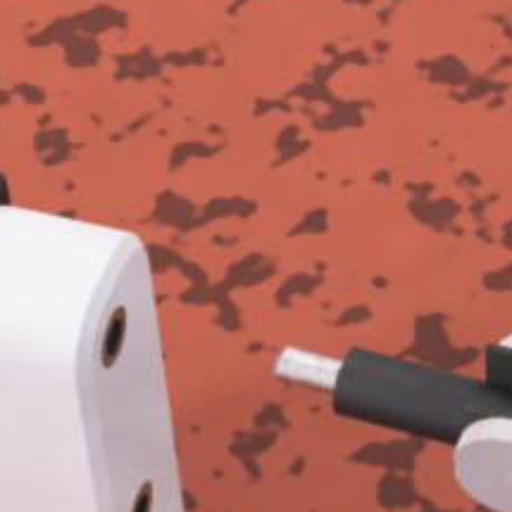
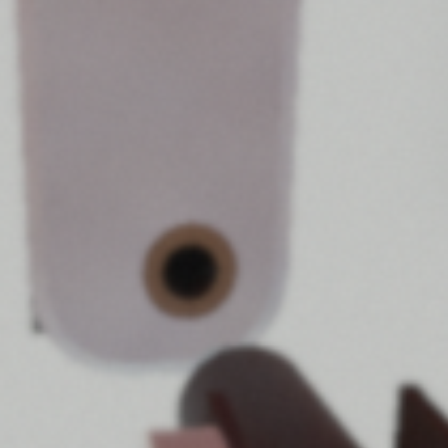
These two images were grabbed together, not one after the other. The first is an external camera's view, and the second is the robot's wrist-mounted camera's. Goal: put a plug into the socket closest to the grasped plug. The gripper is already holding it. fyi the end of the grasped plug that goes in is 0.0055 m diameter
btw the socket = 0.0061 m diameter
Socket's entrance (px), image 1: (114, 337)
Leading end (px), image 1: (279, 362)
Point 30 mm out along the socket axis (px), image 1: (295, 378)
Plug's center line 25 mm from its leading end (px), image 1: (431, 403)
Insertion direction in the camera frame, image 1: [-0.96, -0.18, 0.21]
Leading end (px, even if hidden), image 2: (220, 373)
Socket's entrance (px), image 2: (189, 272)
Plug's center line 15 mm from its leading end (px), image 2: (252, 427)
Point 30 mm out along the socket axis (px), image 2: (224, 344)
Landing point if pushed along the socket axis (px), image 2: (190, 302)
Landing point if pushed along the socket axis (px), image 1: (111, 324)

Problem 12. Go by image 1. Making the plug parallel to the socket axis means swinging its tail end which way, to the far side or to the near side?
Far side

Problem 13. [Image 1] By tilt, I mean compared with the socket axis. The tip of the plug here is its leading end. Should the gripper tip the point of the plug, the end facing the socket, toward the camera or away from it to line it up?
Toward the camera

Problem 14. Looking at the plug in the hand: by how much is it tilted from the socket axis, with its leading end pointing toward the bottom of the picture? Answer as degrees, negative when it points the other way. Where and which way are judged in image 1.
-2

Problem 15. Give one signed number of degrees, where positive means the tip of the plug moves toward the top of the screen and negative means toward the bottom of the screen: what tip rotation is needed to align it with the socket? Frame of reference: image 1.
-2

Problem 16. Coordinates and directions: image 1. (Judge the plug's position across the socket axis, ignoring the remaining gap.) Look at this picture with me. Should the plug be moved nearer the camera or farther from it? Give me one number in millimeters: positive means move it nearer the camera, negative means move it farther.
-3 mm
